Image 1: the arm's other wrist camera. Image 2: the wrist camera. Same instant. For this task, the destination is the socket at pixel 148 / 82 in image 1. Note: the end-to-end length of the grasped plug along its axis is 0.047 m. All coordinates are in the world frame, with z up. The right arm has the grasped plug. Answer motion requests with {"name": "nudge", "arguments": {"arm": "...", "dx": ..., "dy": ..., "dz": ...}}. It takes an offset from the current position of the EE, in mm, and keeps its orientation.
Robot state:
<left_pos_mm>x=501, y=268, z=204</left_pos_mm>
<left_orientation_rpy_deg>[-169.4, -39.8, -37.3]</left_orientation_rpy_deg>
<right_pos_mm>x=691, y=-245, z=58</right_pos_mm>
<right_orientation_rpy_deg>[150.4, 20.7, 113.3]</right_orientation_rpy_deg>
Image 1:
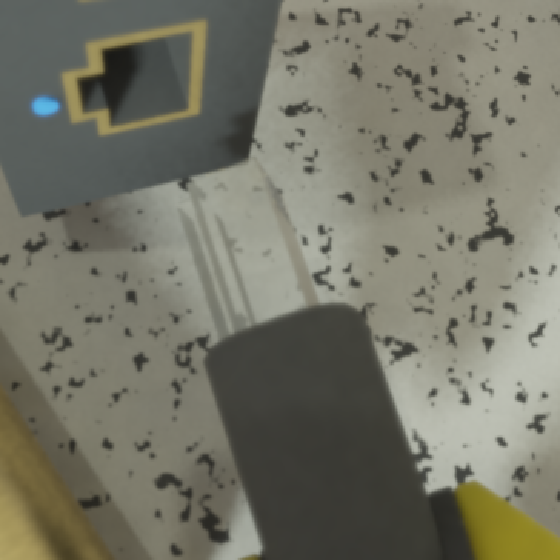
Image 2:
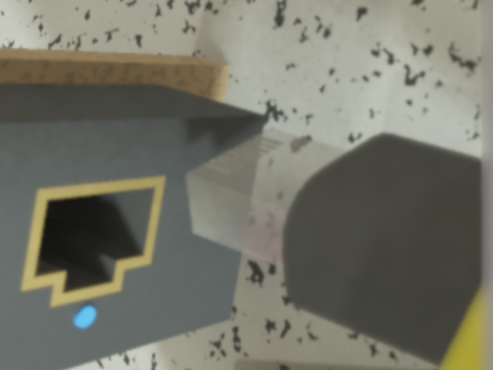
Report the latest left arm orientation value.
[-169.4, -39.8, -37.3]
